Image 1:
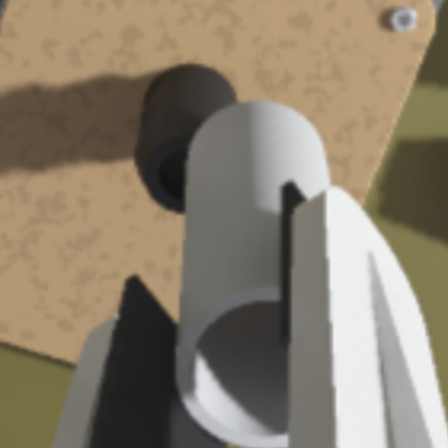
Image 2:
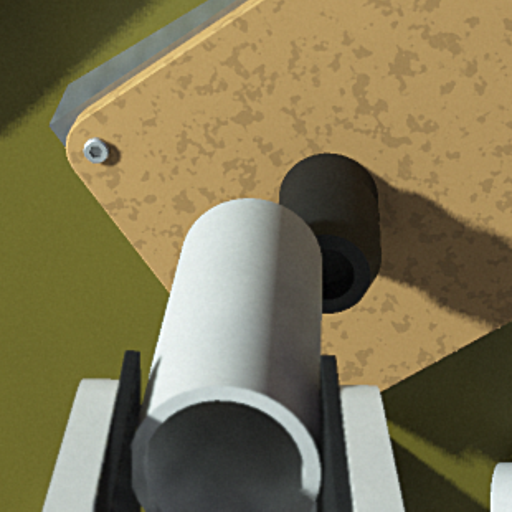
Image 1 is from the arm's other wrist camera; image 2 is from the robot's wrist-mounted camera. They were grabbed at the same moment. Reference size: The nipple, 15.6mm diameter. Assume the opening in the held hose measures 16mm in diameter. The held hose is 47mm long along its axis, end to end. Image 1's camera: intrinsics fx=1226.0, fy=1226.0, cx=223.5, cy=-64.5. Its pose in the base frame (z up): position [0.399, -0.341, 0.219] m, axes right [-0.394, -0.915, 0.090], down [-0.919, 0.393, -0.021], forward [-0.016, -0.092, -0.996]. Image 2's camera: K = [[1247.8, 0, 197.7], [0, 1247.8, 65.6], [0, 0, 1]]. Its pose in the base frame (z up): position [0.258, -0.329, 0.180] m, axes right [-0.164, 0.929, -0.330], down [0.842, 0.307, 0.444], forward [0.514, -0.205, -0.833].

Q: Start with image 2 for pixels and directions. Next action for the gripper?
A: Shift the held hose 10 mm right and 2 mm away from the camera. Then push it straight on.
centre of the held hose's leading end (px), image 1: (256, 163)
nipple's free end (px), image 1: (185, 175)
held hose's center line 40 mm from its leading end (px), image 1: (266, 329)
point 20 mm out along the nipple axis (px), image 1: (180, 244)
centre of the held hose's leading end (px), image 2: (251, 262)
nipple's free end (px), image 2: (326, 274)
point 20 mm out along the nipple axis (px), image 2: (323, 351)
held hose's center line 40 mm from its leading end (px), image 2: (229, 430)
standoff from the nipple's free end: 3 mm
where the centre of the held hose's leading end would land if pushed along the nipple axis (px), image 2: (253, 251)
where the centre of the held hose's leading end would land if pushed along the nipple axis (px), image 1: (255, 153)
